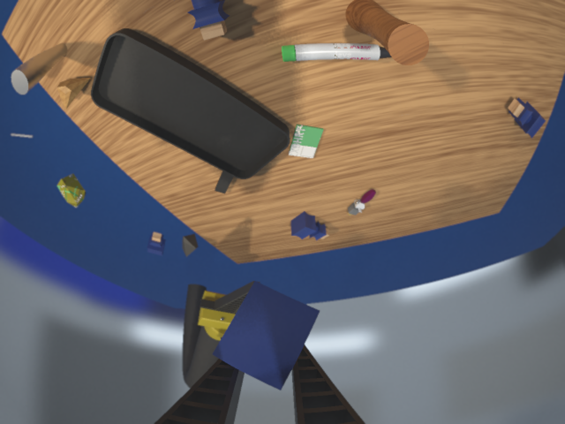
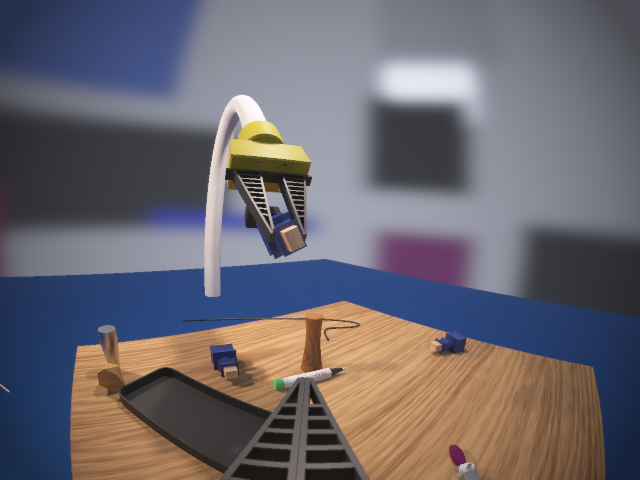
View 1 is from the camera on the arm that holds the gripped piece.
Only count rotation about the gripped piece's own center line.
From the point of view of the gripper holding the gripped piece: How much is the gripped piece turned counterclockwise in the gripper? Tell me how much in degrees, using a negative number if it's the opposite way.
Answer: -27

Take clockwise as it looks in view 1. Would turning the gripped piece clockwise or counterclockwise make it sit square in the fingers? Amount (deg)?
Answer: Counterclockwise, 27 deg

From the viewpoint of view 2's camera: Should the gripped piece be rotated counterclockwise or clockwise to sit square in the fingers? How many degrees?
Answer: Clockwise, 27 deg
